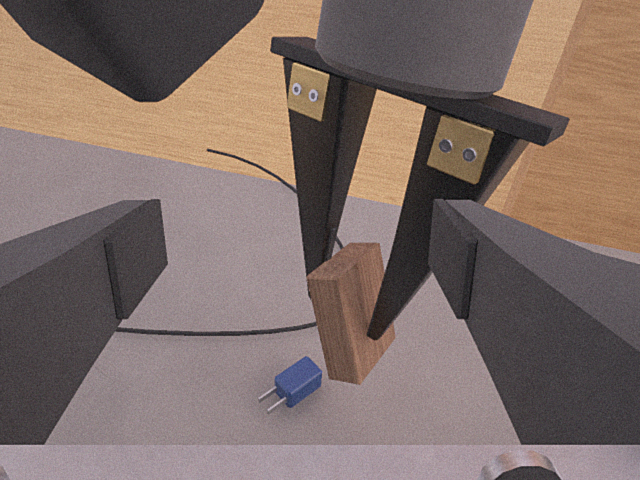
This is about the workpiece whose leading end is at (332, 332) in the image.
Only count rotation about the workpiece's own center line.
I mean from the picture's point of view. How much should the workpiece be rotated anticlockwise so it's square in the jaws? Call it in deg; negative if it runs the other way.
-25
